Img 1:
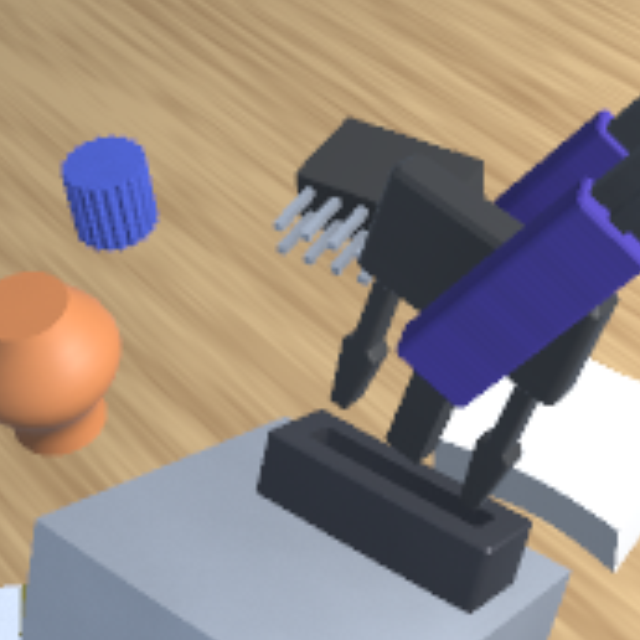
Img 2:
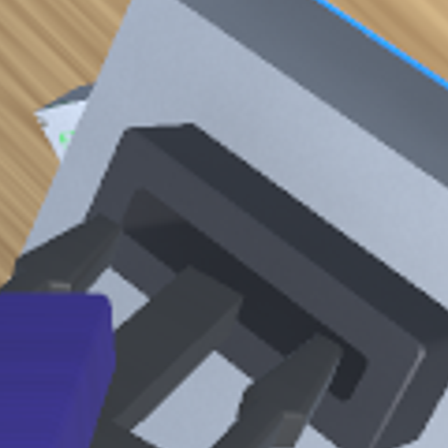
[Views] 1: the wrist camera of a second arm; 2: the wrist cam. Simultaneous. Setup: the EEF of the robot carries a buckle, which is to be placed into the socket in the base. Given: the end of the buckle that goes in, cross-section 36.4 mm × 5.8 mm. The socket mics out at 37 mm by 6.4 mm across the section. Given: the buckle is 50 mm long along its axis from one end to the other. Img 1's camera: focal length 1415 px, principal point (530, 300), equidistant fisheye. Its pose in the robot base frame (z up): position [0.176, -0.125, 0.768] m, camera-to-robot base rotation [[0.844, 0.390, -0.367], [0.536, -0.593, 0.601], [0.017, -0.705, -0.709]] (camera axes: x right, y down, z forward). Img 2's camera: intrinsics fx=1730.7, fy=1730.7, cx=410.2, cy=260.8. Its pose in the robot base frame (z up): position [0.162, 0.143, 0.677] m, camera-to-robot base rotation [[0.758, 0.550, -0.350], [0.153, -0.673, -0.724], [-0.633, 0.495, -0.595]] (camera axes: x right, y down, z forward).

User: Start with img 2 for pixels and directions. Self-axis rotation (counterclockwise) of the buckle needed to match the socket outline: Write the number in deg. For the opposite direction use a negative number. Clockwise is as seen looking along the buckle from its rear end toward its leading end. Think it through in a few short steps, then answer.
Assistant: Across its leading end, its midline runs from (91, 231) to (336, 367)
Matched to the socket, that would run from (91, 228) to (335, 369)
So it's rolled about 1° counterclockwise
Answer: -1
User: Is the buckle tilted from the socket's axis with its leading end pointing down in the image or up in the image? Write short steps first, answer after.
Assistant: Leading end at (212, 298)
20 mm back along its center line: (120, 383)
If it were straight, that would be at (99, 323)
The difference has a component of 63.2 px down in the image
At about 9.66 px/mm, that's 63.2 / 9.66 = 6.5 mm
Its rear end leans asin(6.5 / 20) = 19° that way, so its leading end points up in the image
Answer: Up
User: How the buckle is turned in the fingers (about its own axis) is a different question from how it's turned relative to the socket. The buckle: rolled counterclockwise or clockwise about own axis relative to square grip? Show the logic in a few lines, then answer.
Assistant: Across its leading end, its midline runs from (91, 231) to (336, 367)
Square in the fingers, that would run from (88, 277) to (343, 320)
So it's rolled about 22° clockwise
Answer: Clockwise
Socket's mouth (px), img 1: (399, 475)
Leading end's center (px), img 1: (409, 446)
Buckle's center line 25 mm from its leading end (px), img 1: (453, 345)
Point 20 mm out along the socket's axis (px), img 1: (427, 374)
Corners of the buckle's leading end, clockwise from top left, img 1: (328, 398), (348, 384), (491, 495), (473, 512)
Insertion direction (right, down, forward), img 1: [-0.27, 0.90, 0.33]
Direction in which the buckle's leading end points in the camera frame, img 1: [-0.34, 0.72, 0.60]
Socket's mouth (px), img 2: (239, 291)
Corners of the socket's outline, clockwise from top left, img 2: (138, 183), (370, 359), (346, 405), (117, 228)
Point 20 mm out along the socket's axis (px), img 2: (132, 315)
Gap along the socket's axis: 5.9 mm
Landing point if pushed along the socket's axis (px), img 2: (241, 291)
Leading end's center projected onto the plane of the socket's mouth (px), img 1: (401, 475)
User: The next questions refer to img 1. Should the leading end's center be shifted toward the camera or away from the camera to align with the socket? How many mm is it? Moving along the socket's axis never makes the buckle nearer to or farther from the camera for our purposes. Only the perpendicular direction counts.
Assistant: 0.0 mm
